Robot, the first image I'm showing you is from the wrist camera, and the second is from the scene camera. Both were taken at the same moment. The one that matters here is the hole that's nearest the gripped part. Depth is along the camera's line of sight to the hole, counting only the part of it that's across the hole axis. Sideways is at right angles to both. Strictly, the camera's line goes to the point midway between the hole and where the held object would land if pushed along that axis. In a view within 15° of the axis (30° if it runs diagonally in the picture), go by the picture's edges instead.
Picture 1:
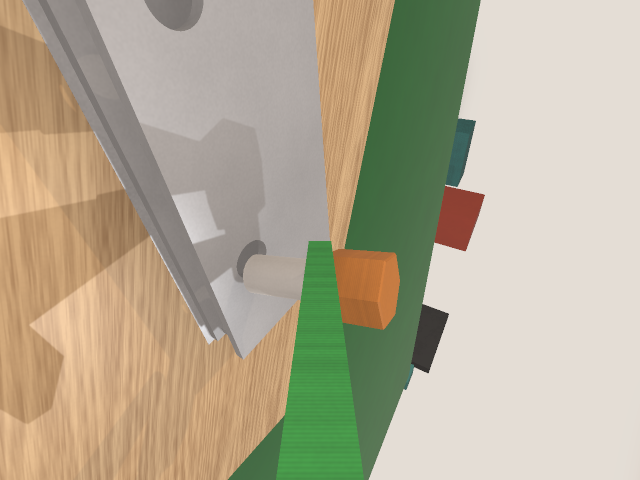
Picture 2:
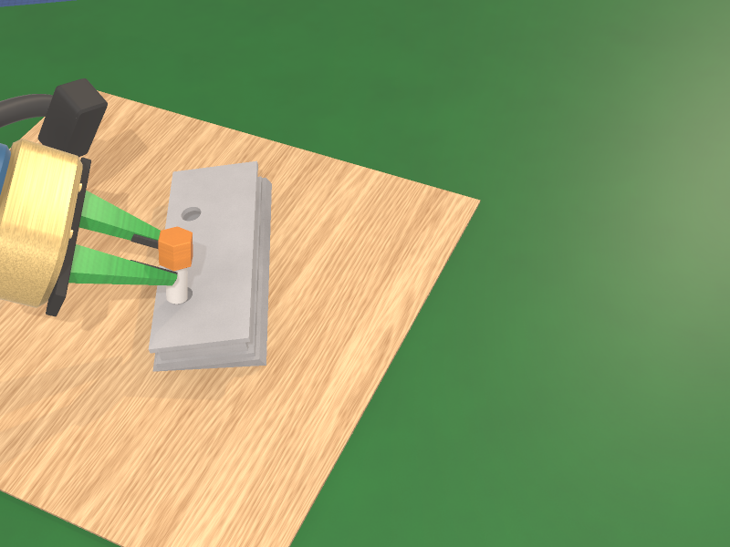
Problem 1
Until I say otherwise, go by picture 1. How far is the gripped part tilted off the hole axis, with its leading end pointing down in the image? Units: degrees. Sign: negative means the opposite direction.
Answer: 17
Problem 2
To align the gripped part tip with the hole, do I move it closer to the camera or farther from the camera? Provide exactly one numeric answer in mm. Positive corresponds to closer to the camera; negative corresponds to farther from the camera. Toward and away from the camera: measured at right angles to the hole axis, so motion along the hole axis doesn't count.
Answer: 2
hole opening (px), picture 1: (252, 259)
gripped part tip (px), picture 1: (254, 273)
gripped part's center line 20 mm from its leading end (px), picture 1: (307, 279)
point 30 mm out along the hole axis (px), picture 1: (328, 298)
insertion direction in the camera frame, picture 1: [-0.81, -0.34, 0.47]
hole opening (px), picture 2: (181, 295)
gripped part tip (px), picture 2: (177, 298)
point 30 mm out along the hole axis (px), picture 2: (168, 261)
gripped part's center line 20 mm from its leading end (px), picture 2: (176, 271)
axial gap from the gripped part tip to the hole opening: 2 mm
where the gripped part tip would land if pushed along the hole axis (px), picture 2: (177, 300)
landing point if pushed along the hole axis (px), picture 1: (250, 271)
